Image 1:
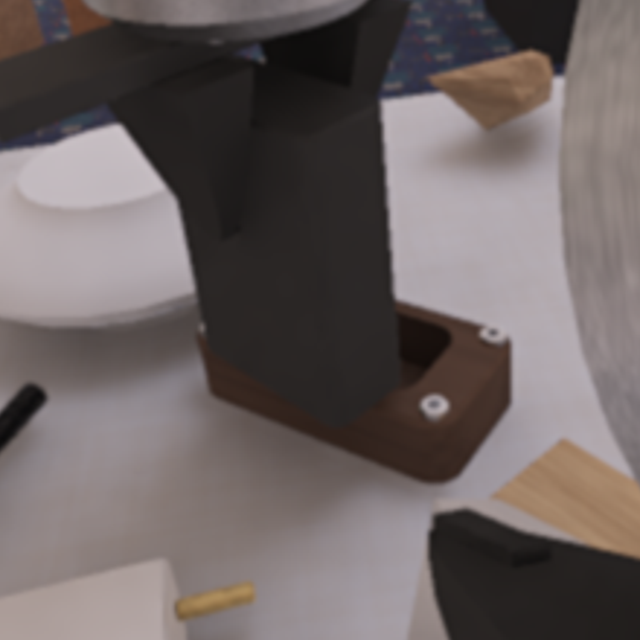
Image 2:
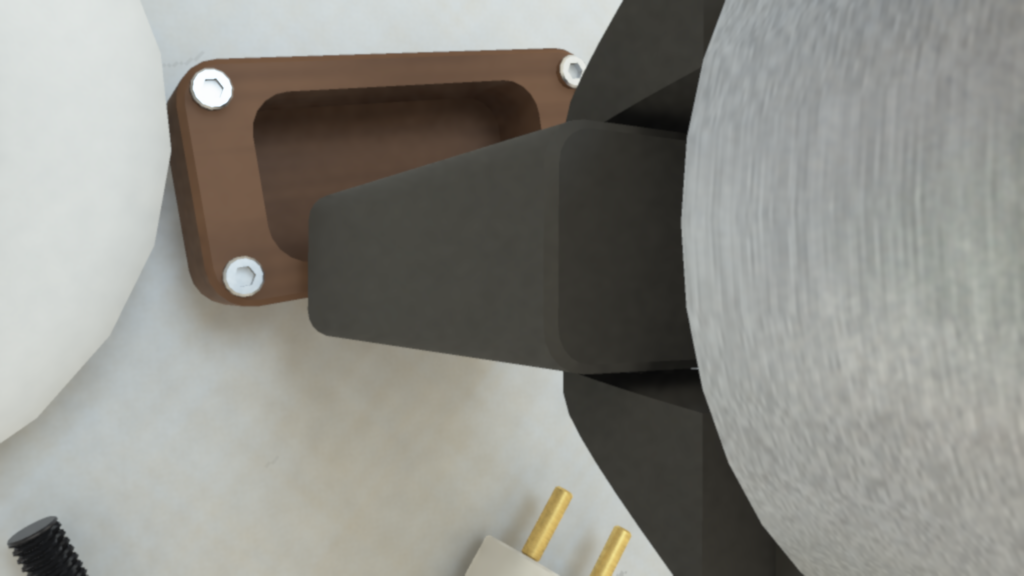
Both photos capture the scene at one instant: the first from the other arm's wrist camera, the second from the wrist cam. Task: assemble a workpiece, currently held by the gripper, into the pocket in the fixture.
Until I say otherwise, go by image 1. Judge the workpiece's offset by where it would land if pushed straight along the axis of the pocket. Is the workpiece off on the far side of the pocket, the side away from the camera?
No
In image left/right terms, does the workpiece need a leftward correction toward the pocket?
No
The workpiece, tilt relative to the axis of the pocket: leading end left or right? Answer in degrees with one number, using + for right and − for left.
-1
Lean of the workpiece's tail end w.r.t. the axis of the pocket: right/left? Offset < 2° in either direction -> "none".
none
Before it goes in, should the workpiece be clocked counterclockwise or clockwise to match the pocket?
counterclockwise
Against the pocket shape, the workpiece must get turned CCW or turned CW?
CCW
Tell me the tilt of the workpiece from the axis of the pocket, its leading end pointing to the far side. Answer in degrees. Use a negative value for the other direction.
1
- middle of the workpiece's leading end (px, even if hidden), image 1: [300, 363]
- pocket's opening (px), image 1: [343, 333]
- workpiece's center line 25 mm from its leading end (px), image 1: [289, 282]
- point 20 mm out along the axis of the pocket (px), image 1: [335, 271]
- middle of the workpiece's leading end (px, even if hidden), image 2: [444, 268]
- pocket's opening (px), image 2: [415, 165]
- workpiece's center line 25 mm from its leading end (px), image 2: [514, 264]
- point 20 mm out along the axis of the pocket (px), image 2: [461, 149]
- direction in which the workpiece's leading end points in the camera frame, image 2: [-0.51, 0.01, 0.86]
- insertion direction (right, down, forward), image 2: [-0.49, 0.01, 0.87]
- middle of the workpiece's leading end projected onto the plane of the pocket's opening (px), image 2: [435, 268]
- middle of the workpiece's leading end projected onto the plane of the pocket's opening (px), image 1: [302, 376]
